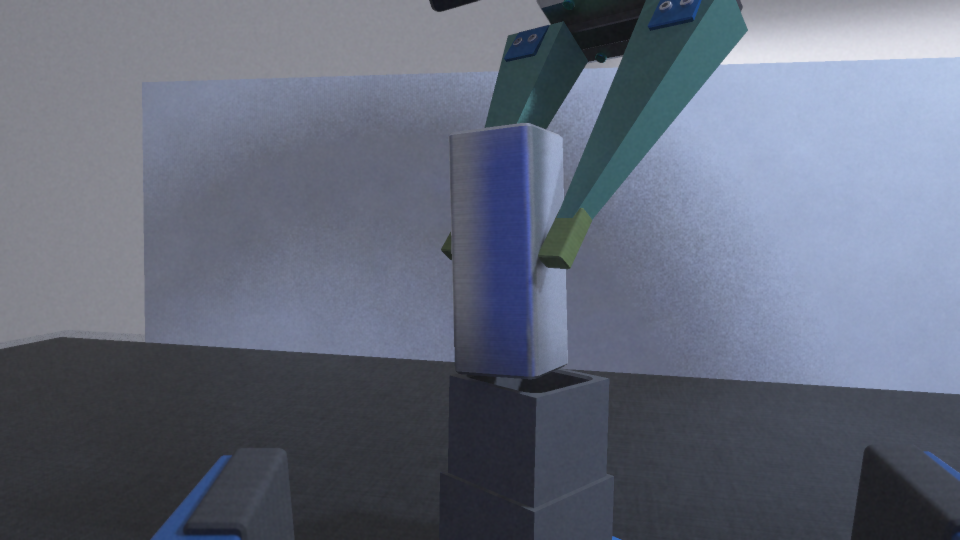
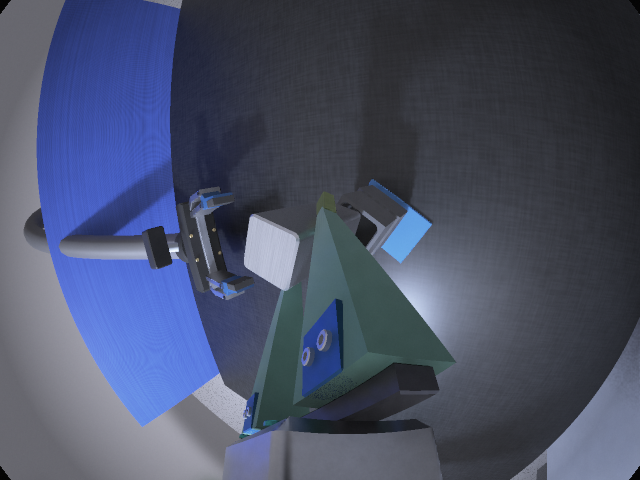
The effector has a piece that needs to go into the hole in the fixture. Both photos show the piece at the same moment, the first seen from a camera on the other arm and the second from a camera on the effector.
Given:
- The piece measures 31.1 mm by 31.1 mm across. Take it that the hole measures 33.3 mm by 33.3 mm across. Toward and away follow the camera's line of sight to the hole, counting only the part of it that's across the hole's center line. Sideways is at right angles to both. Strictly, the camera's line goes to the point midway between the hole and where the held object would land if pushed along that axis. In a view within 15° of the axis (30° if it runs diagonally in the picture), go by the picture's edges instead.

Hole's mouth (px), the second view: (350, 231)
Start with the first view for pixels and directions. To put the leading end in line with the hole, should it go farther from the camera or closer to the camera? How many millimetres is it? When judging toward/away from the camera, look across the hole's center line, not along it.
7.5 mm farther
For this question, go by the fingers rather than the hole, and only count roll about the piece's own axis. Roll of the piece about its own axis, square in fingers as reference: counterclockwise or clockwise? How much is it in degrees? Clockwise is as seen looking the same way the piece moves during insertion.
16° counterclockwise
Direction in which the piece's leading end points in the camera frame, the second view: [0.48, -0.21, 0.85]
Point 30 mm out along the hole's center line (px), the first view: (531, 293)
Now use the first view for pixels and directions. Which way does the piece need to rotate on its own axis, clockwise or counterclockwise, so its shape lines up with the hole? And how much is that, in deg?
16° clockwise
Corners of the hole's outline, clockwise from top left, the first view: (463, 375), (524, 363), (595, 378), (535, 393)
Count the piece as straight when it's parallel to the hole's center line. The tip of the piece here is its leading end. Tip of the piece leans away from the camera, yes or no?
No
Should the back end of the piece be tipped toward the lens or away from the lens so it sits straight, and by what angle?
Toward the lens, 3°
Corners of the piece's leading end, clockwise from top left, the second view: (326, 201), (360, 214), (349, 249), (317, 235)
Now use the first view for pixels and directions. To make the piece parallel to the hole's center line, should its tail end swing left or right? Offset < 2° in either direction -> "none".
Right
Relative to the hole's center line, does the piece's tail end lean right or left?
Left
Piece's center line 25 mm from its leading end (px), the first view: (510, 297)
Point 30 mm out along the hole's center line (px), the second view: (331, 241)
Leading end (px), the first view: (512, 369)
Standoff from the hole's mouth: 4.1 mm
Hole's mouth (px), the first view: (529, 376)
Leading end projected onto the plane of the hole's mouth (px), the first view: (512, 381)
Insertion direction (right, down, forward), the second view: [0.51, -0.26, 0.82]
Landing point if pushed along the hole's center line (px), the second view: (340, 224)
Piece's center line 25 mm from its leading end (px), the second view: (322, 231)
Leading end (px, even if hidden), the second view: (338, 225)
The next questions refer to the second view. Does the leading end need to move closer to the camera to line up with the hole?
Yes
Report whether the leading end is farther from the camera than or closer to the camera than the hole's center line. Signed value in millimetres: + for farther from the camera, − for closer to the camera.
+4.7
